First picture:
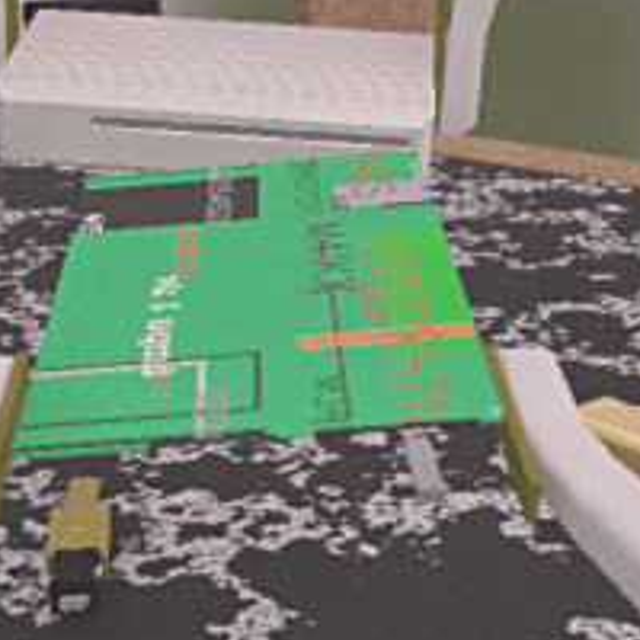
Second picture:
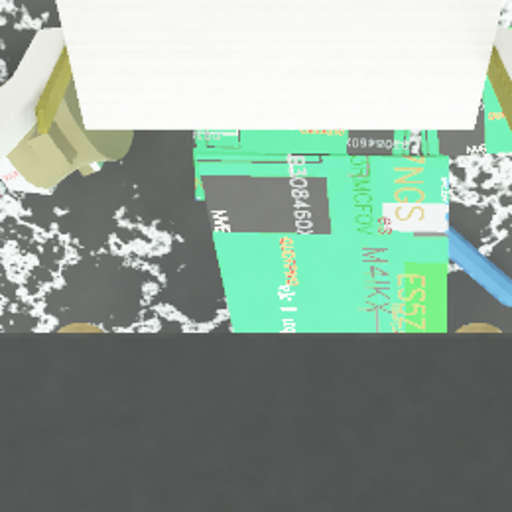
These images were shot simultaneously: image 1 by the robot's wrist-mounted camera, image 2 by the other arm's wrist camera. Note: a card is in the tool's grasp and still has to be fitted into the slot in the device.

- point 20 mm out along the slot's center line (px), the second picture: [311, 179]
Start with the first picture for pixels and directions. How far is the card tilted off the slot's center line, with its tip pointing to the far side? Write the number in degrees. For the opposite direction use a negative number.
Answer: 7.9
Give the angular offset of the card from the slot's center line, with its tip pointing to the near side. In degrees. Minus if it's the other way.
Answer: -7.9
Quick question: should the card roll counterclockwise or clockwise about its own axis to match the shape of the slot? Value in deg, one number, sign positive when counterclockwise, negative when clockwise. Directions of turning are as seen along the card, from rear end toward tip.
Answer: -6.8
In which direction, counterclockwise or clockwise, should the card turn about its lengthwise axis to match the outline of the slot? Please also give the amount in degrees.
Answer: 6.8° clockwise
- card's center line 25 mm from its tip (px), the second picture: [327, 235]
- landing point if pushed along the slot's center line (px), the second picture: [321, 116]
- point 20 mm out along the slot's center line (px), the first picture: [237, 187]
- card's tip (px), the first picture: [251, 165]
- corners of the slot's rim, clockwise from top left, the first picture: [96, 117], [405, 139], [404, 148], [96, 126]
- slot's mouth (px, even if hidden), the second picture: [313, 117]
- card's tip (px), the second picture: [319, 154]
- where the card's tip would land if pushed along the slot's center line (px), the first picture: [258, 134]
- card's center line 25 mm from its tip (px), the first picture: [253, 223]
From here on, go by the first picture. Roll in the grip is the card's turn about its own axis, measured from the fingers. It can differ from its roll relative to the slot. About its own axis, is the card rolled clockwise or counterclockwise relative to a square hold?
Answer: counterclockwise
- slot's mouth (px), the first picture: [249, 132]
